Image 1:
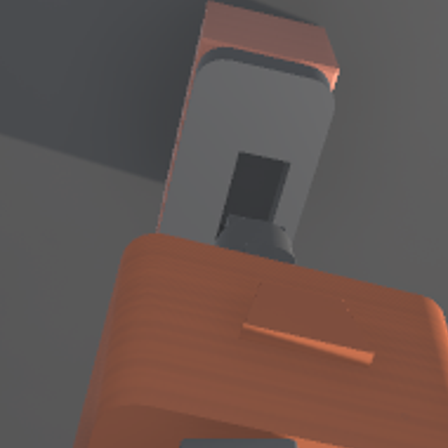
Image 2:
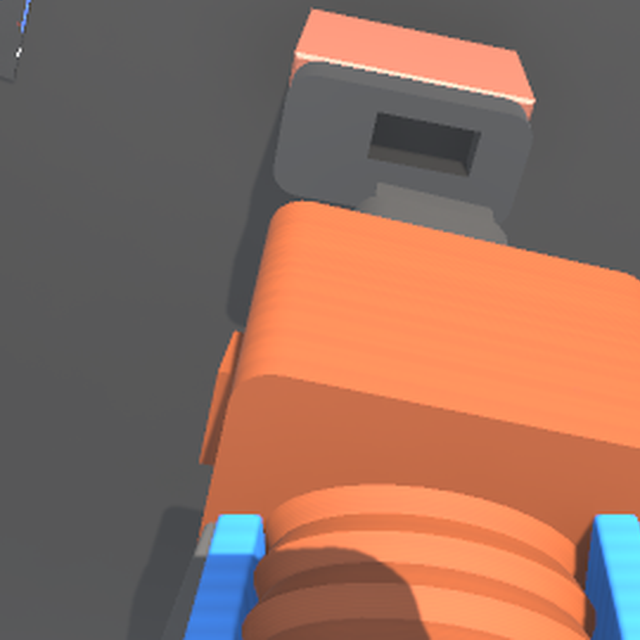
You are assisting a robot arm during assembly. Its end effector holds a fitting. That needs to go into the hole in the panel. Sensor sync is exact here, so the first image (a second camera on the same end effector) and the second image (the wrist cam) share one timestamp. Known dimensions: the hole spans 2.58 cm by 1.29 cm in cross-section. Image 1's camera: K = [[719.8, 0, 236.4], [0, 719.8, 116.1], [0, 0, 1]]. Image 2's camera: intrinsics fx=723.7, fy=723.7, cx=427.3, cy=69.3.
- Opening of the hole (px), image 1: (252, 202)
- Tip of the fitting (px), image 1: (240, 266)
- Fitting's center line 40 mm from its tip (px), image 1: (241, 406)
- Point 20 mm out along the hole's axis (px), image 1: (253, 248)
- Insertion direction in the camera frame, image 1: [0.01, -0.40, 0.92]
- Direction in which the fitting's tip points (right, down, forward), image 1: [0.00, -0.37, 0.93]
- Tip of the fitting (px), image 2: (427, 217)
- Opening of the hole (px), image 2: (424, 145)
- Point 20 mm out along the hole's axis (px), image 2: (426, 188)
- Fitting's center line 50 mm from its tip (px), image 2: (427, 408)
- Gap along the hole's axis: 27 mm
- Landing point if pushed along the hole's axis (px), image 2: (424, 155)
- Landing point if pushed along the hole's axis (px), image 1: (240, 202)
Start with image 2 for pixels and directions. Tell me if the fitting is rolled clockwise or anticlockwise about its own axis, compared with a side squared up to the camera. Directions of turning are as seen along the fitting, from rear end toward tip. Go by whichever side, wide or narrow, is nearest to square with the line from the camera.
Clockwise
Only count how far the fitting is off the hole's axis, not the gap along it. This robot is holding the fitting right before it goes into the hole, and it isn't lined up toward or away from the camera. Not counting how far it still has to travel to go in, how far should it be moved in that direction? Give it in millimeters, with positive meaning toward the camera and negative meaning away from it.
+3 mm
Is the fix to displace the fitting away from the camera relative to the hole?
No
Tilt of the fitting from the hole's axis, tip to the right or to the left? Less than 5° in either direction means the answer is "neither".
neither
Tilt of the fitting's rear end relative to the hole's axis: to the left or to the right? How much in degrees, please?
Left, 2°
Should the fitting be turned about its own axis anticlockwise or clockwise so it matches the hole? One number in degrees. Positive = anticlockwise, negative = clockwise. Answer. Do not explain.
+2
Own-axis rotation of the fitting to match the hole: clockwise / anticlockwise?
Anticlockwise
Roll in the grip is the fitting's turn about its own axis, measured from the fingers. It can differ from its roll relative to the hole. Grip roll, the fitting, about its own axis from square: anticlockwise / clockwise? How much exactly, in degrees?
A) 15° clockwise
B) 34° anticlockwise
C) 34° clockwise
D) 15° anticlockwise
A
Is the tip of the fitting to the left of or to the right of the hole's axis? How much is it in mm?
0 mm
